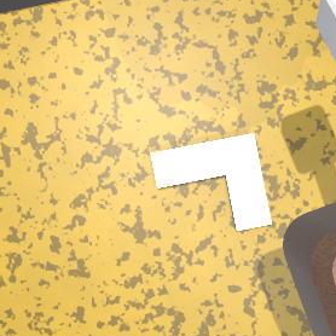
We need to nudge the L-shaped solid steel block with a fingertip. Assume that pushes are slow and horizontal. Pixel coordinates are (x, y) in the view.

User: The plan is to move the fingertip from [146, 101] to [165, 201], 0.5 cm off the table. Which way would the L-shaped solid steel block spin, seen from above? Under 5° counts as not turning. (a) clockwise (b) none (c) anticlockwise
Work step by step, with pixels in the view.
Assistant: In the view, it goes mostly down.
The center of mass is at [220, 174].
The push's line passes left of the center of mass.
Pushing down, left of the center of mass, turns it counterclockwise.
Answer: c
